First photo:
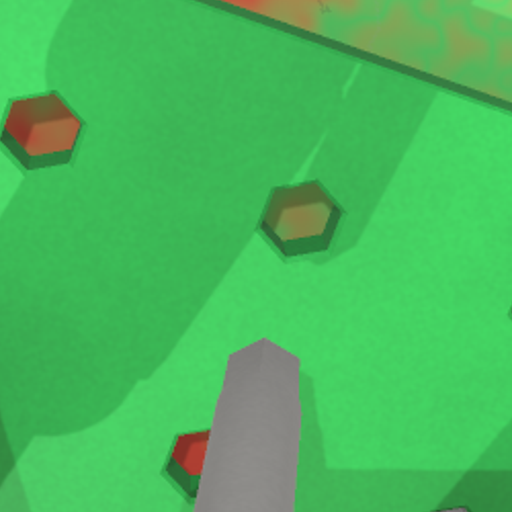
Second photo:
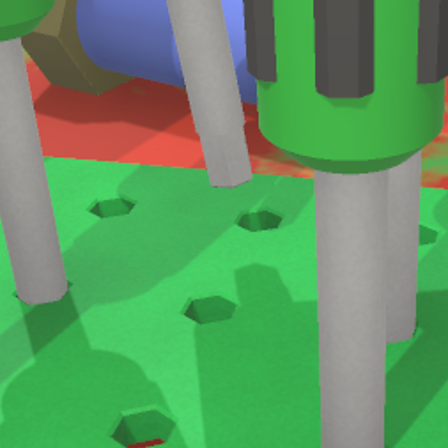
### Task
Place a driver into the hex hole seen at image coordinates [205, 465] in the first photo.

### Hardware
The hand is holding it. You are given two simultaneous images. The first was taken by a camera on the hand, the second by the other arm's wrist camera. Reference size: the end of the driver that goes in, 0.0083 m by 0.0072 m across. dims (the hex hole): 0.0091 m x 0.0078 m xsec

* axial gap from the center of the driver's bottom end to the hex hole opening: 14.4 mm
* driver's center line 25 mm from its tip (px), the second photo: (201, 37)
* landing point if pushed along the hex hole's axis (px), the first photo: (255, 321)
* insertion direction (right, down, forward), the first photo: [-0.03, -0.24, 0.97]

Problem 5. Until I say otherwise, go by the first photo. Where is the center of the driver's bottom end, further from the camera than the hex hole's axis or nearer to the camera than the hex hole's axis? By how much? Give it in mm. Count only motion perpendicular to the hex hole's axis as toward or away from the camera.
nearer, 16.6 mm

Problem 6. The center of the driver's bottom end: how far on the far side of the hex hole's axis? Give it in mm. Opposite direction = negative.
-16.6
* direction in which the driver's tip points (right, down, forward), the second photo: [0.14, 0.84, 0.53]

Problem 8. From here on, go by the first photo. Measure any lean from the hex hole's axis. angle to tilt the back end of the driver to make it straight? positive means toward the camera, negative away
-3°

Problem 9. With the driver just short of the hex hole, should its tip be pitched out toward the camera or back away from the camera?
Out toward the camera
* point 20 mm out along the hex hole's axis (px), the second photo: (199, 199)
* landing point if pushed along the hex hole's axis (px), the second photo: (237, 251)
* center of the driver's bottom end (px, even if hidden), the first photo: (264, 374)

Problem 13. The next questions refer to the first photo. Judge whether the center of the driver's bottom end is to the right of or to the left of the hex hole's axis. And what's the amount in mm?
right, 7.4 mm

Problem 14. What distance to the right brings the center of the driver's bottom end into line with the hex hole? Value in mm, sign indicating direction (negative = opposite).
-7.4

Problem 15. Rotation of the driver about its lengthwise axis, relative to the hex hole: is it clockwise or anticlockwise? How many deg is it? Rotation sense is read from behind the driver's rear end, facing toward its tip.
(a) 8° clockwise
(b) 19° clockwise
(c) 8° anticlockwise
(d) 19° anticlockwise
d
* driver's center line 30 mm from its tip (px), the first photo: (245, 503)
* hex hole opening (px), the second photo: (210, 307)

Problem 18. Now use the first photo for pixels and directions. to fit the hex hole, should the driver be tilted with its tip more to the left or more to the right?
left

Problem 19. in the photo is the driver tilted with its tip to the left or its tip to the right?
right
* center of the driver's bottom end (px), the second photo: (231, 179)

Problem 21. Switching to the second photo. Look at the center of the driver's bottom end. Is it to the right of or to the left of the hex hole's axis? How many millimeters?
right, 5.5 mm
